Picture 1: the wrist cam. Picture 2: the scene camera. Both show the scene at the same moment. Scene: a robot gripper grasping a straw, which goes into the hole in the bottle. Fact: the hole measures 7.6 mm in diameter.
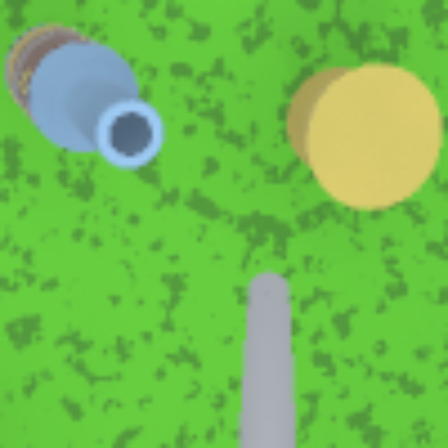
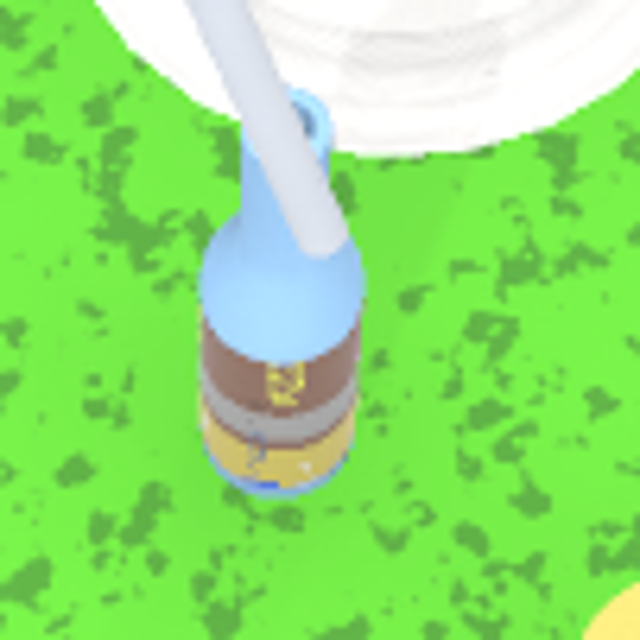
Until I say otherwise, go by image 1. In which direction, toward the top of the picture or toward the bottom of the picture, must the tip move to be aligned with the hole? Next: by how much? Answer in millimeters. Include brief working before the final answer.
Tip at (268, 291), hole at (130, 134)
Gap along the axis ≈ 24.2 mm
Pushed straight in, it lands at (226, 252)
Its miss has a component of 125.3 px toward the bottom of the picture
Scale that way ≈ 5.54 px/mm
Offset = 125.3 / 5.54 = 22.6 mm
Final answer: 22.6 mm up

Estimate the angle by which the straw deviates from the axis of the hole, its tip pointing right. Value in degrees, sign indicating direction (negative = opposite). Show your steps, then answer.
Tip at (268, 291)
50 mm back along its center line: (267, 413)
If it were straight, that would be at (396, 408)
The difference has a component of 122.1 px left
At about 7.64 px/mm, that's 122.1 / 7.64 = 16.0 mm
Its rear end leans asin(16.0 / 50) = 19° that way, so its tip points right
Final answer: 19
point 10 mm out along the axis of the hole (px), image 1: (143, 144)
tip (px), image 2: (322, 235)
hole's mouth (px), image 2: (286, 126)
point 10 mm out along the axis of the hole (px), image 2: (287, 90)
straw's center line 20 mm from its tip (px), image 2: (280, 141)
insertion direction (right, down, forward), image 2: [0.00, 0.38, 0.93]
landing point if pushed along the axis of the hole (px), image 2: (319, 319)

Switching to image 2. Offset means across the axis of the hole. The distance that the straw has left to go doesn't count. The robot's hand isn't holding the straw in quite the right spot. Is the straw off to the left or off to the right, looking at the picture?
It's off to the right.

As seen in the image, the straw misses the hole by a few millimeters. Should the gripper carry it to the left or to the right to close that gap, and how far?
To the left, 5.2 mm
